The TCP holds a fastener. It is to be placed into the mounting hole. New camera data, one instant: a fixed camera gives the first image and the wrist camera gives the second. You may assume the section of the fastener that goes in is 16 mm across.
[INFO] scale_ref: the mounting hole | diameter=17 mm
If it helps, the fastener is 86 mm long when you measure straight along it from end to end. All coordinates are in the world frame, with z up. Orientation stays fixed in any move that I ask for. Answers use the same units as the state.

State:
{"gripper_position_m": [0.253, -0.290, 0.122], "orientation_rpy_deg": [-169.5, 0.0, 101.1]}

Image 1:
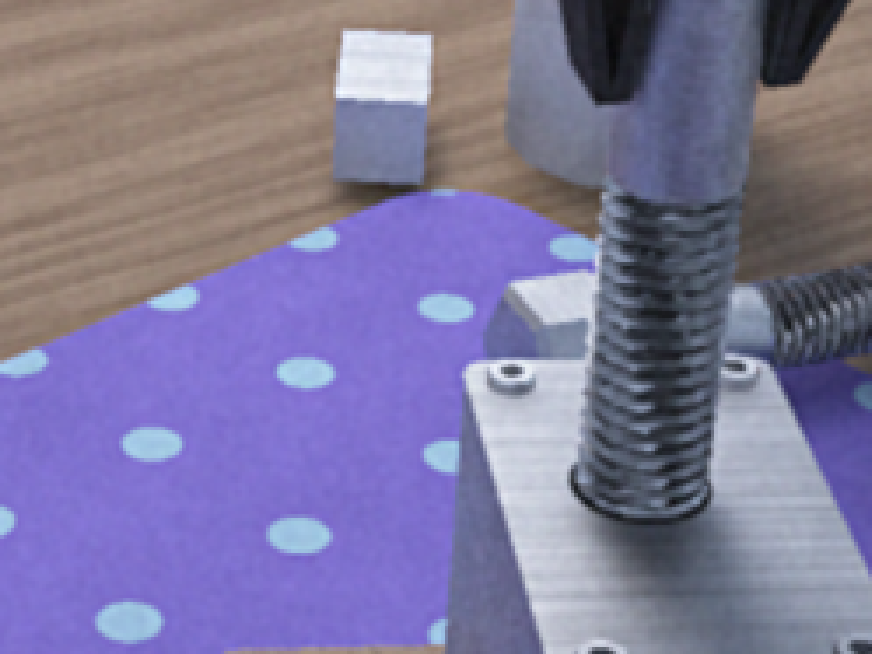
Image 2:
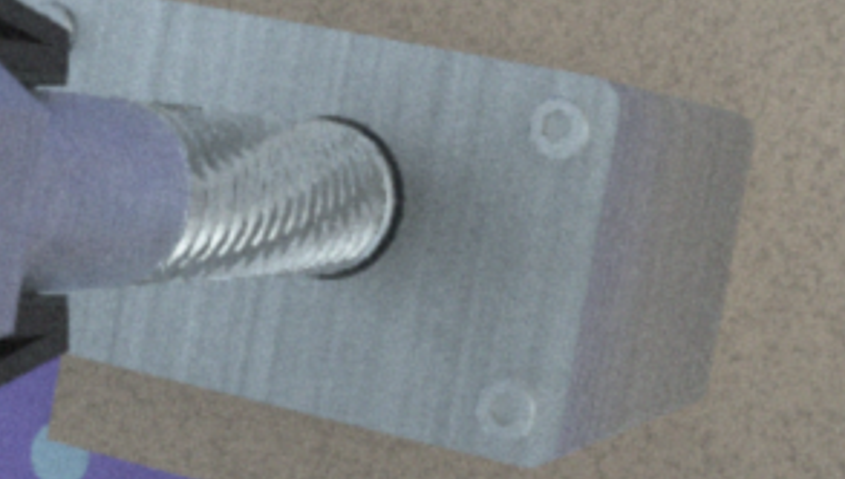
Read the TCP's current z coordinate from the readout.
0.122 m

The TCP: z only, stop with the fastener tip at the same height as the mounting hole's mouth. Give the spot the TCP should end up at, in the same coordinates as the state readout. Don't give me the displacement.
[0.253, -0.290, 0.122]
